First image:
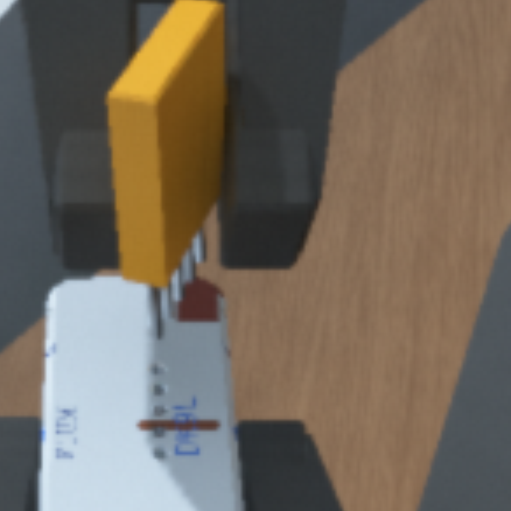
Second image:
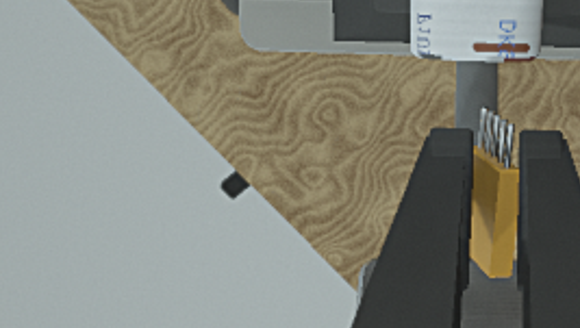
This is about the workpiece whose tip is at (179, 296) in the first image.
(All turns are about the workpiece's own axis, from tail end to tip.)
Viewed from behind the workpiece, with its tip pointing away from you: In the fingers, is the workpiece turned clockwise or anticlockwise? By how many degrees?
Clockwise, 22°
